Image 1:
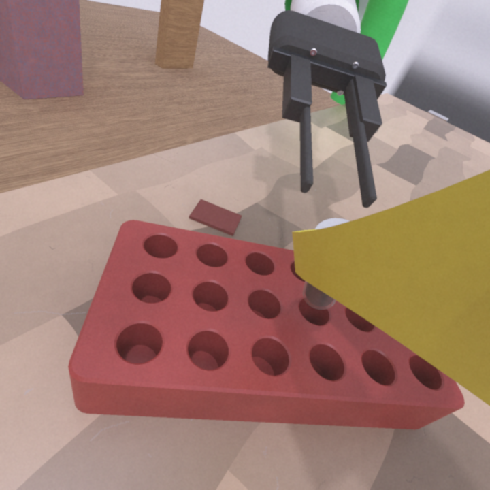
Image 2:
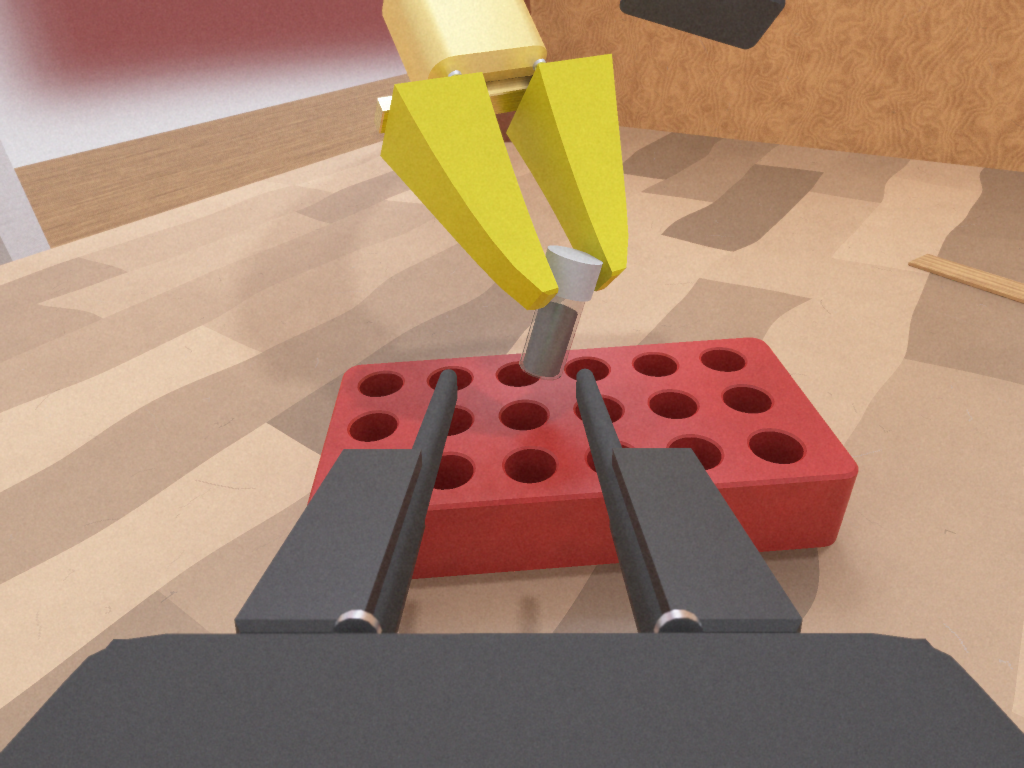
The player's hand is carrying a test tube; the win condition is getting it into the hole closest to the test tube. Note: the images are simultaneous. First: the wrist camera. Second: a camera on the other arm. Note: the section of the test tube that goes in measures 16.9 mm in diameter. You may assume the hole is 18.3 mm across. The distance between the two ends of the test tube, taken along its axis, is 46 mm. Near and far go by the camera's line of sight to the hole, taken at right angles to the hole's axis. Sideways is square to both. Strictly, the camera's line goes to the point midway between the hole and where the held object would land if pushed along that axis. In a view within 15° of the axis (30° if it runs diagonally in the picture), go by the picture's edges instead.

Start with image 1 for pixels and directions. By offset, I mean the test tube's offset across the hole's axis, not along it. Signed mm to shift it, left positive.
-2.9 mm

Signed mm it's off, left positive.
2.9 mm

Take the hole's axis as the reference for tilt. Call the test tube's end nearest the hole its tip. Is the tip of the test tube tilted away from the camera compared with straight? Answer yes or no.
yes

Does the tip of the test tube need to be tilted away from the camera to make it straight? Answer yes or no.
no

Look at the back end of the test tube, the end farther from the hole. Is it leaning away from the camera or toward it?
Toward it

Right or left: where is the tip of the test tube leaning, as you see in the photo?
right

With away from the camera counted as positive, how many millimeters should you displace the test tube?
7.3 mm

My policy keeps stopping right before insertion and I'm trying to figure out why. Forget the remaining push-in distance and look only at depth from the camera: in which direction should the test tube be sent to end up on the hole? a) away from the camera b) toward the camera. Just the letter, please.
a

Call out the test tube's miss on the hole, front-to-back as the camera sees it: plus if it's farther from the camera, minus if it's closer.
-7.3 mm
